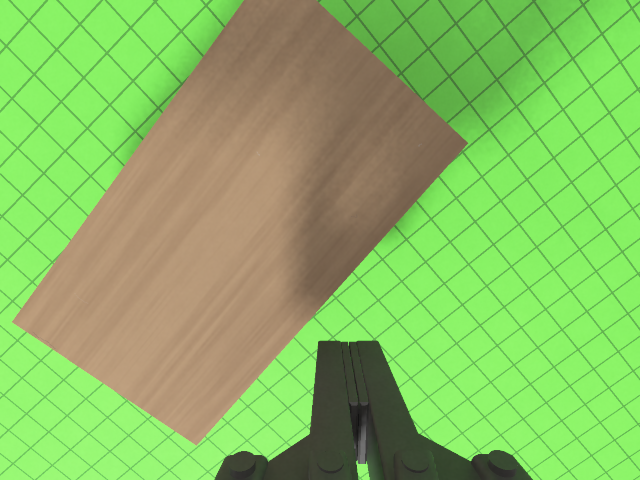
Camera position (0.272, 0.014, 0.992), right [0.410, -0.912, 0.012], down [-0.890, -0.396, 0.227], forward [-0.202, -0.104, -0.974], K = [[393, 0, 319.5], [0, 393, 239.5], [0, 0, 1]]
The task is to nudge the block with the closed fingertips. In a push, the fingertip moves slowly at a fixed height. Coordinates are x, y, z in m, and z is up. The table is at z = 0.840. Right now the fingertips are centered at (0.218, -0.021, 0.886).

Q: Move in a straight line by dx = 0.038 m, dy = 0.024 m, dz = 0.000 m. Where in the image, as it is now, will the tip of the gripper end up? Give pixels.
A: (327, 220)

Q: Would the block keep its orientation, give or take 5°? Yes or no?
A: No
